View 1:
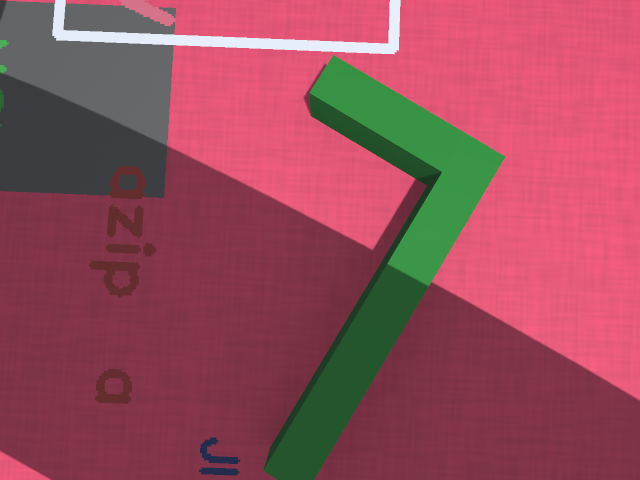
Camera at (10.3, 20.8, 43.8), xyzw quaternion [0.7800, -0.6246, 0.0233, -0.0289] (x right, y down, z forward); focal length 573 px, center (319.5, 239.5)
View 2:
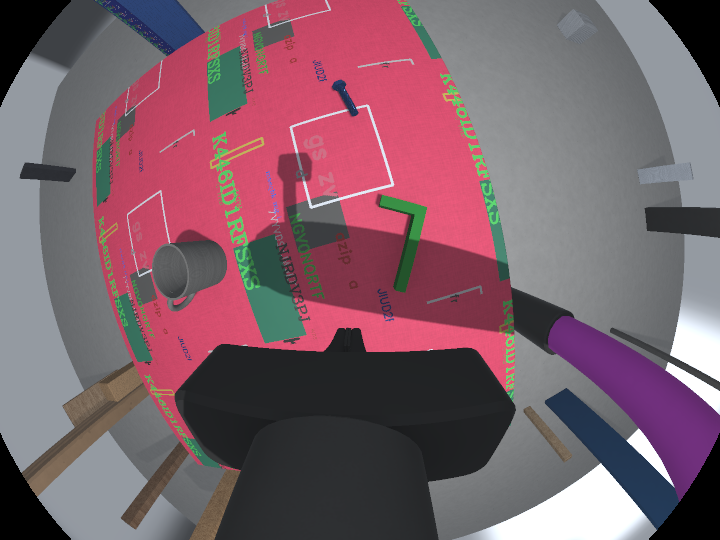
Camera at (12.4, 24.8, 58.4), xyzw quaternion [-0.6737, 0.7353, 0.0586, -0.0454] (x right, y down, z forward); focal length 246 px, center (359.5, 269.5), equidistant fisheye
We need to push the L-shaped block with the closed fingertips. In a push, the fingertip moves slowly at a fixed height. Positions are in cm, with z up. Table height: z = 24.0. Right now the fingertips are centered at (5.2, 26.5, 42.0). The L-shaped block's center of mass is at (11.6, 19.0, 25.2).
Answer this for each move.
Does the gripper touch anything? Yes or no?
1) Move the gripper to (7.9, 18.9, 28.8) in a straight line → No
